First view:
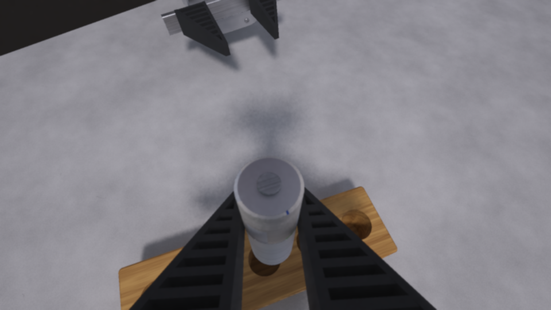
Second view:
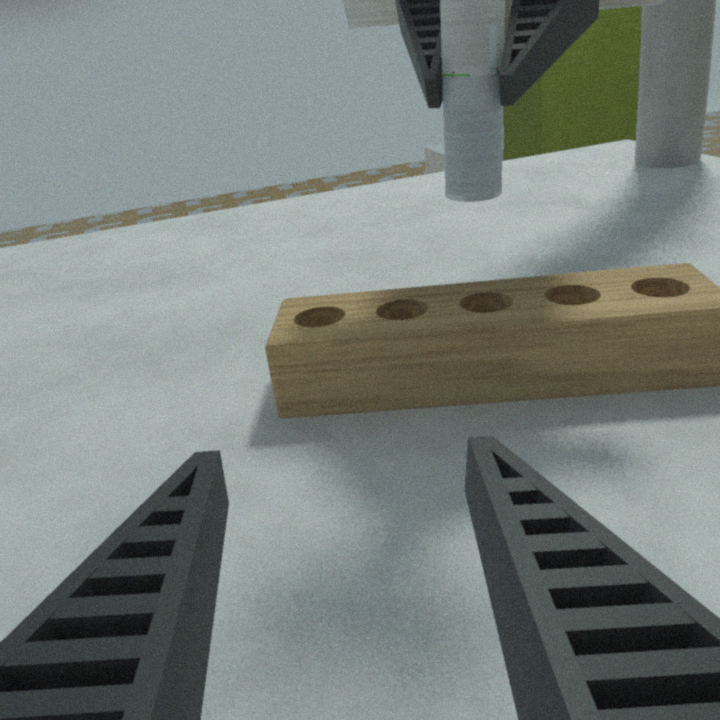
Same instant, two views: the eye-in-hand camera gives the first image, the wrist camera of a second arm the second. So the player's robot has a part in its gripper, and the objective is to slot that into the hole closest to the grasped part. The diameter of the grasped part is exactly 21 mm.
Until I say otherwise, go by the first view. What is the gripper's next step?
Move the part 4 mm to the left. Then push it straight in.

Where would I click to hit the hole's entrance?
(264, 258)

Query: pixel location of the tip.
(272, 243)

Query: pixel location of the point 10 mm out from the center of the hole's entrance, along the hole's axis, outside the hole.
(264, 255)

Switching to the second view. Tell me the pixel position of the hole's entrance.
(486, 302)

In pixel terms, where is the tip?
(473, 194)

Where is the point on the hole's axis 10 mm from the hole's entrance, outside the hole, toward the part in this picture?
(485, 278)

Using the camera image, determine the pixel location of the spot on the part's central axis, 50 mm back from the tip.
(472, 48)

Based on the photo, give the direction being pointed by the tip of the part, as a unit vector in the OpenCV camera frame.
[0.09, 0.87, 0.48]

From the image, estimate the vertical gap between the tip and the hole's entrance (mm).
43 mm

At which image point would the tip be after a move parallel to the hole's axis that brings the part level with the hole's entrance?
(476, 301)

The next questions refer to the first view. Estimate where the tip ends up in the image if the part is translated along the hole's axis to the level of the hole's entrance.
(270, 258)

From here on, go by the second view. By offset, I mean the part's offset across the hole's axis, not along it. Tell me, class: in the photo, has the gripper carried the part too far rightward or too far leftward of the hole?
It has carried it too far leftward.

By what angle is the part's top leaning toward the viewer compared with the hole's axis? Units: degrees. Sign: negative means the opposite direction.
1.8
